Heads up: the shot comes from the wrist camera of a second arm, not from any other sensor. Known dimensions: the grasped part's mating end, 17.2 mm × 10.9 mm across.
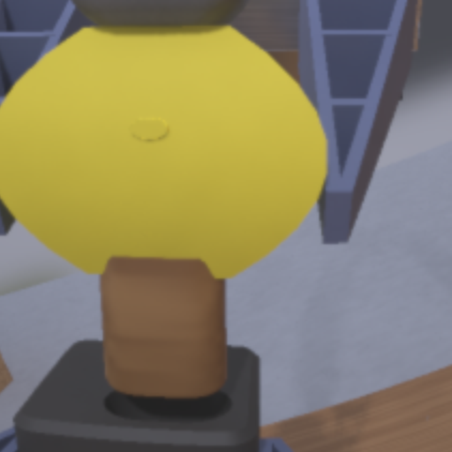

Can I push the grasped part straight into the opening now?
Yes. It's lined up and straight, so guide it straight in.
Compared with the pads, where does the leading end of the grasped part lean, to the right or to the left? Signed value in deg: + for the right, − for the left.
0
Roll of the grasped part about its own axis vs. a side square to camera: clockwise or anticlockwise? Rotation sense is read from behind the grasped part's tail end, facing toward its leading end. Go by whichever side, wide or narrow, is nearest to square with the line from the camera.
clockwise
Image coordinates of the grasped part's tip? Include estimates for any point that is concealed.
(166, 381)
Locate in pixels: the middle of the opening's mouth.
(167, 402)
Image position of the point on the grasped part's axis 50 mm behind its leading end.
(160, 21)
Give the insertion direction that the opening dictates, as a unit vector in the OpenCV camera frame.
[0.00, 1.00, -0.02]
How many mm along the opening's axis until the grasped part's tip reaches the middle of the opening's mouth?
3.5 mm
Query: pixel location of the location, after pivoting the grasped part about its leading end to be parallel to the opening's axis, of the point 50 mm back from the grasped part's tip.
(160, 21)
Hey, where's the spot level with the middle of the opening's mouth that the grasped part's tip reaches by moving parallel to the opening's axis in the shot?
(167, 402)
